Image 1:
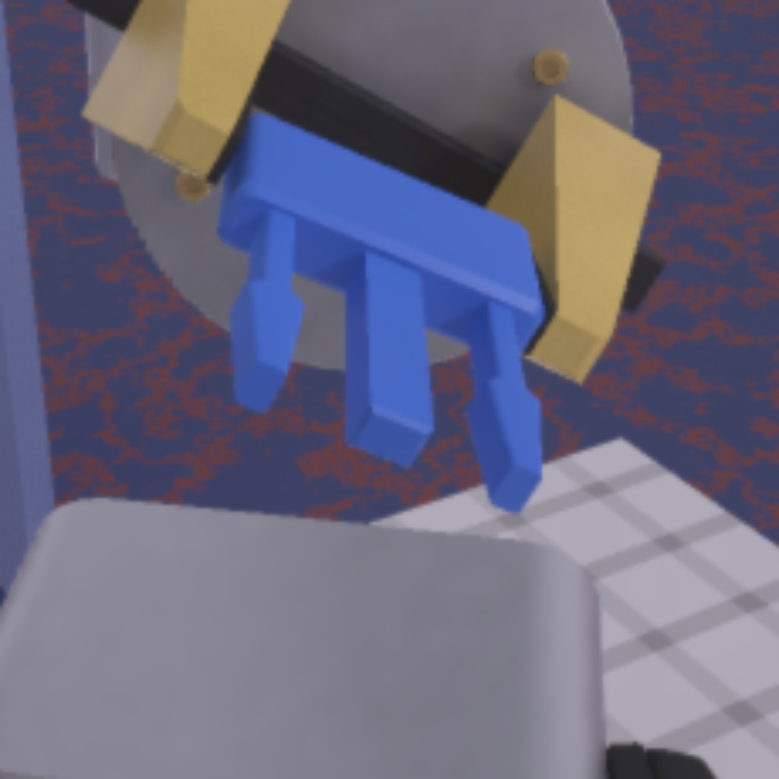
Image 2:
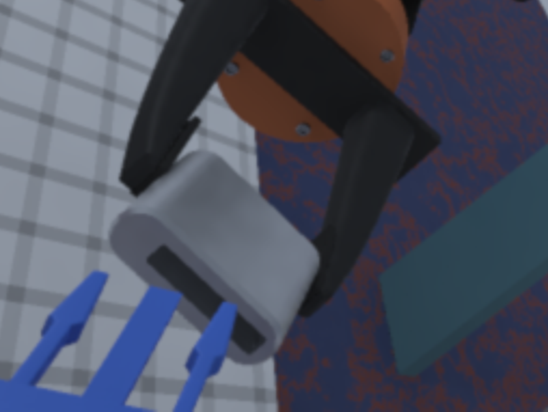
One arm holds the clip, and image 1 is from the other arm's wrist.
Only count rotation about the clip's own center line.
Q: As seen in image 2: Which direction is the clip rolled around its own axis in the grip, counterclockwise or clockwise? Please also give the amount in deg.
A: Clockwise, 3°
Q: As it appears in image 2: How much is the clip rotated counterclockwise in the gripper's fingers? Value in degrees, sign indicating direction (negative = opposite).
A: -3
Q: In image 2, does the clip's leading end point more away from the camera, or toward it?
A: Away
